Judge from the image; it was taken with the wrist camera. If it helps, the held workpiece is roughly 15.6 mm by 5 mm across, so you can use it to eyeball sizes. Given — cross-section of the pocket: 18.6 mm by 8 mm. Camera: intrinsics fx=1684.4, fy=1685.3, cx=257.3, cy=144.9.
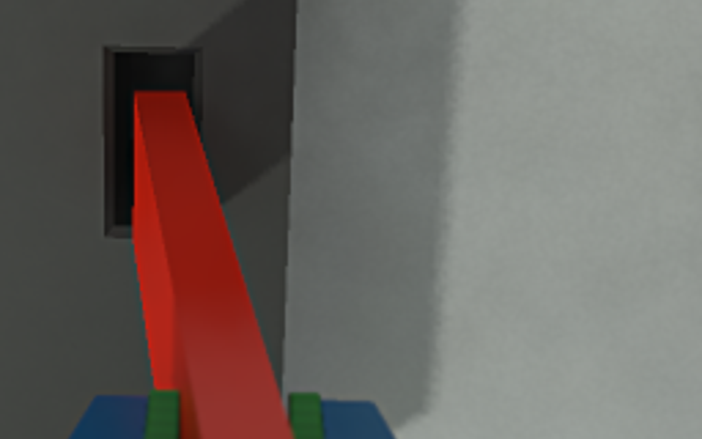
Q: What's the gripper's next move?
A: Swing the held workpiece's rear end 6° to the left and 5° further from the camera, pivoting on its tip. Move the held workpiece 2 mm nearer to the camera. Then push it straight in.
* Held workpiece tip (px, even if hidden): (158, 165)
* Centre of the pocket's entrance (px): (152, 144)
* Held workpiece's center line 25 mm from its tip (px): (176, 251)
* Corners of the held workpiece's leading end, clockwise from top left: (142, 98), (176, 98), (174, 231), (141, 232)
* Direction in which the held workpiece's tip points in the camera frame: [-0.12, -0.28, 0.95]
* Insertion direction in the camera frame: [-0.01, -0.34, 0.94]
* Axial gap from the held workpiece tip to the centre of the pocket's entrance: 1 mm
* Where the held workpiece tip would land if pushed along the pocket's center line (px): (158, 163)
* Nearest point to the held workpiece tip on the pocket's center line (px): (152, 147)
